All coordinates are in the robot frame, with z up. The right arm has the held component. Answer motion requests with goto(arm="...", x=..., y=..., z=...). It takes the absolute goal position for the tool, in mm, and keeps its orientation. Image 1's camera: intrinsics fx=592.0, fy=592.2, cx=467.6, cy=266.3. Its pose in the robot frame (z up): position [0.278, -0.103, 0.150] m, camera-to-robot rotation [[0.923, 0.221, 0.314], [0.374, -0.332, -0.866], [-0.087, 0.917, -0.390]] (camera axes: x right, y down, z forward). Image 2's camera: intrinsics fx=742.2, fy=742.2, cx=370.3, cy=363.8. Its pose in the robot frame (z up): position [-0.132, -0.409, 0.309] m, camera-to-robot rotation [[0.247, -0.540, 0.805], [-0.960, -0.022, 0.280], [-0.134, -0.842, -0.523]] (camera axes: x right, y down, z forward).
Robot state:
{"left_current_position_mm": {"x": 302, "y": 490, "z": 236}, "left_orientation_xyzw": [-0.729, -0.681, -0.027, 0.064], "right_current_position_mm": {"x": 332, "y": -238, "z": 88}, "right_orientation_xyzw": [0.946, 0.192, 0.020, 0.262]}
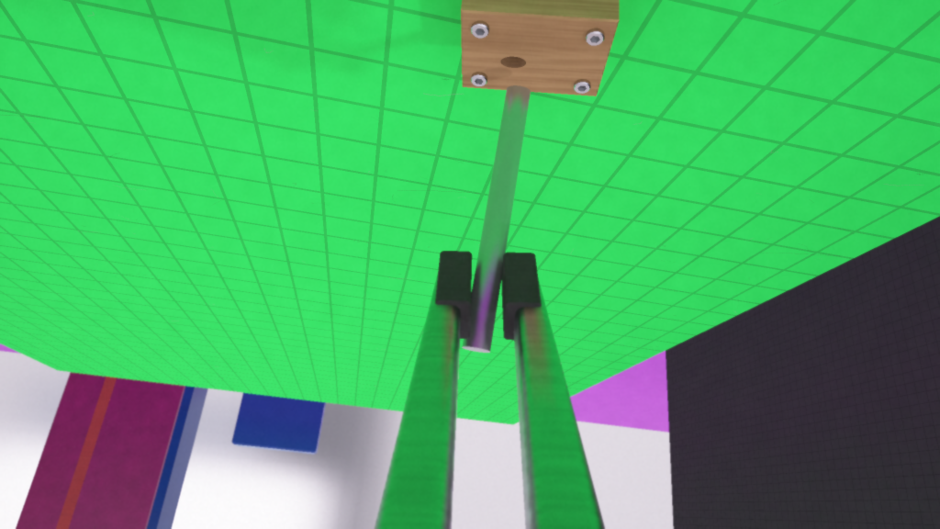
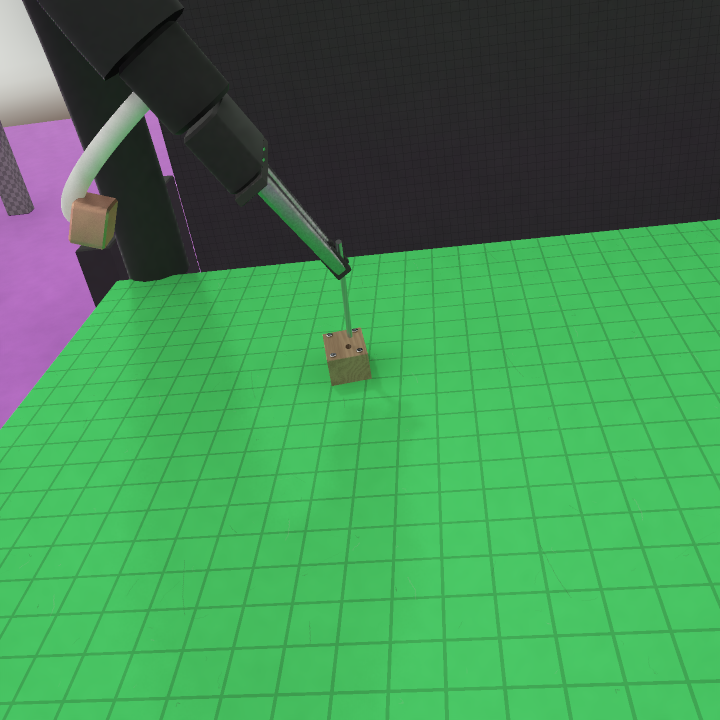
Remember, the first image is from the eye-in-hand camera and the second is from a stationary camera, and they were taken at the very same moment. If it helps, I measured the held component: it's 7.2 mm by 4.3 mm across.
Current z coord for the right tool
88 mm
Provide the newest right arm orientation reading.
[0.946, 0.192, 0.020, 0.262]
